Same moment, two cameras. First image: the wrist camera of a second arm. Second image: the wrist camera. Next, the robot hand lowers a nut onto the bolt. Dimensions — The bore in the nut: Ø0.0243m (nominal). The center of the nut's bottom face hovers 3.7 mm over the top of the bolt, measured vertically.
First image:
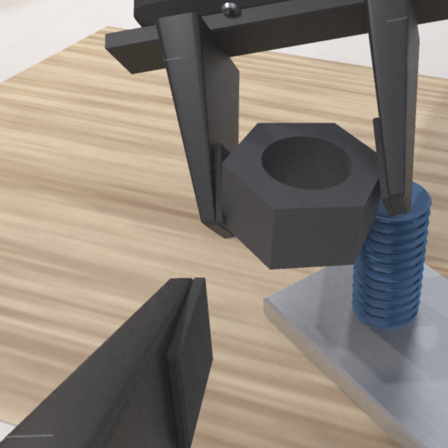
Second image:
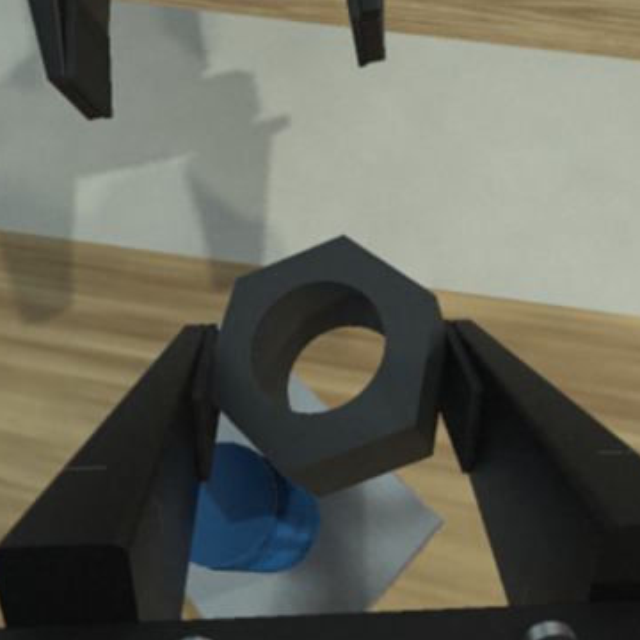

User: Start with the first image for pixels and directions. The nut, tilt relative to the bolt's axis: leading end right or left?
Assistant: left
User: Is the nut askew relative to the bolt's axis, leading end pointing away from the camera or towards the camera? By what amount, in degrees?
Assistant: away, 3.8°
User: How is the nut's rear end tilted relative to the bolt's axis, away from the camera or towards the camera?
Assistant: towards
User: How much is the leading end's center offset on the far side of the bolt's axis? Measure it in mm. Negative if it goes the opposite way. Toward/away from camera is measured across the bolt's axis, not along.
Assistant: -19.7
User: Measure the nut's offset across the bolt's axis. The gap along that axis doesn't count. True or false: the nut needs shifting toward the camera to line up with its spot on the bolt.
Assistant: False
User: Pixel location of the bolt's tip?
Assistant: (394, 195)
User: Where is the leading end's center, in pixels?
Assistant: (301, 220)
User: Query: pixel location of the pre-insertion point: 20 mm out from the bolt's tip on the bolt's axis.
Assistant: (398, 139)
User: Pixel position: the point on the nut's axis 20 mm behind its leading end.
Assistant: (307, 162)
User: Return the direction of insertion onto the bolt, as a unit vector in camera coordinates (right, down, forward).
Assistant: [-0.04, 0.83, 0.55]
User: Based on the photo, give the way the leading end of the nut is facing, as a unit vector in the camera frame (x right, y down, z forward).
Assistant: [-0.14, 0.78, 0.60]
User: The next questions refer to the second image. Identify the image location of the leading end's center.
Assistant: (345, 382)
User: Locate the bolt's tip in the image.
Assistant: (217, 501)
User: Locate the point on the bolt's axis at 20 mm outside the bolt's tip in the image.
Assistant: (178, 488)
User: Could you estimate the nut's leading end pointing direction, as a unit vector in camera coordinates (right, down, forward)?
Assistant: [0.29, 0.51, 0.81]
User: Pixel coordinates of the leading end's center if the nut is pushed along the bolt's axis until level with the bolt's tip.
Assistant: (348, 387)
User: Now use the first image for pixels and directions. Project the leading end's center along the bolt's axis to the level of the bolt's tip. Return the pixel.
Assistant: (301, 230)
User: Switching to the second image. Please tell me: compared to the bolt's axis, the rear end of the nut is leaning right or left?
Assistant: left
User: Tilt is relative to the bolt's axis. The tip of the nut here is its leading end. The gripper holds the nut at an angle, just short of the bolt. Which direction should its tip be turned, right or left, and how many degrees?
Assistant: Left, 6.0 degrees
